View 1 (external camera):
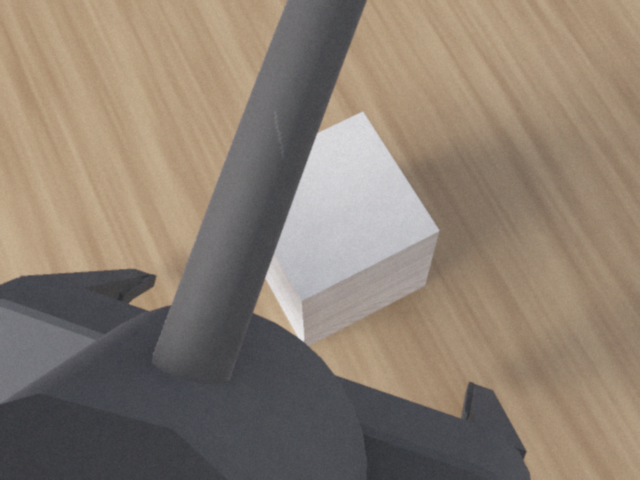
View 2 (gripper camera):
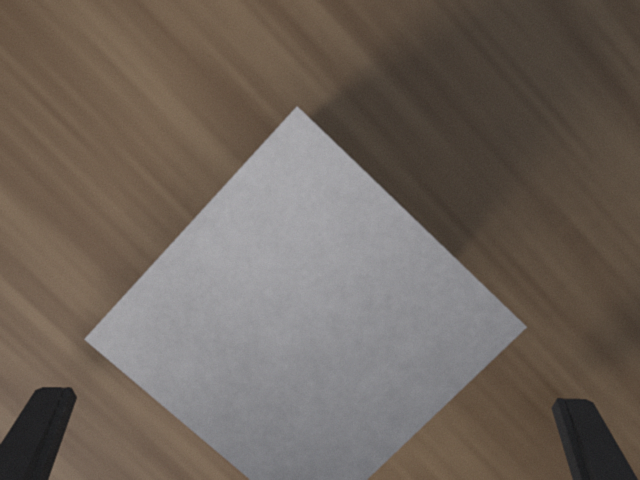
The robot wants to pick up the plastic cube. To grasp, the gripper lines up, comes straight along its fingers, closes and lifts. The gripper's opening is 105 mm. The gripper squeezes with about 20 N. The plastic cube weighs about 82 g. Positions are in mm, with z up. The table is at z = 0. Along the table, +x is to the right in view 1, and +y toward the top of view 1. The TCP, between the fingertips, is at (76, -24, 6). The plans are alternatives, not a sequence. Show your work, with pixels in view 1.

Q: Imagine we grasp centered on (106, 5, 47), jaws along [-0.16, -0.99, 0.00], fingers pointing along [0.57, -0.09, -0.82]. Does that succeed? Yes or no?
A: Open fingertips: (385, 364) and (429, 42)
Their height above the table: 47 mm
Way in: clear.
Between the pads: nothing. They close 1 mm short of it.
Answer: No

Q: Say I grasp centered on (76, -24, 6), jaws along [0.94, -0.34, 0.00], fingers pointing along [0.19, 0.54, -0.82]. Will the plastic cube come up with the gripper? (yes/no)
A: Open fingertips: (155, 281) and (467, 386)
Their height above the table: 6 mm
Way in: clear.
The fingers overlap it by 9 mm from their tips.
They meet a corner or a slope.
That's too steep for friction to hold.
Answer: no

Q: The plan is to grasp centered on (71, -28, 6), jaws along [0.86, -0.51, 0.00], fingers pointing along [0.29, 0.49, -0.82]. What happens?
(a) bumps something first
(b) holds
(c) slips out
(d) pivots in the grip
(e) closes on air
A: Open fingertips: (155, 265) and (439, 429)
Their height above the table: 6 mm
Way in: clear.
Between the pads: nothing. They close 1 mm to the side of it.
Answer: e

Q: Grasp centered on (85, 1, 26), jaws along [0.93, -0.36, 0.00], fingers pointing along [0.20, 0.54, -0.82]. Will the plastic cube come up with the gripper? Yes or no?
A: Open fingertips: (180, 180) and (498, 291)
Their height above the table: 26 mm
Way in: clear.
The fingers overlap it by 25 mm from their tips.
Width at the pads: 60 mm
Once gripped, the pads press on it about 15° from head-on.
Weight: about 82 g
Center of mass: (332, 233)
The pads can hold that.
Answer: Yes

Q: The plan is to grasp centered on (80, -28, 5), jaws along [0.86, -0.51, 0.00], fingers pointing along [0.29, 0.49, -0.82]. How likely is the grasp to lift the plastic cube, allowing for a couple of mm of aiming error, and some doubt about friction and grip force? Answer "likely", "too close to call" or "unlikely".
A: Open fingertips: (181, 264) and (466, 428)
Their height above the table: 5 mm
Way in: clear.
The fingers overlap it by 6 mm from their tips.
They only catch its edge, so the first finger pushes it aside.
Answer: unlikely
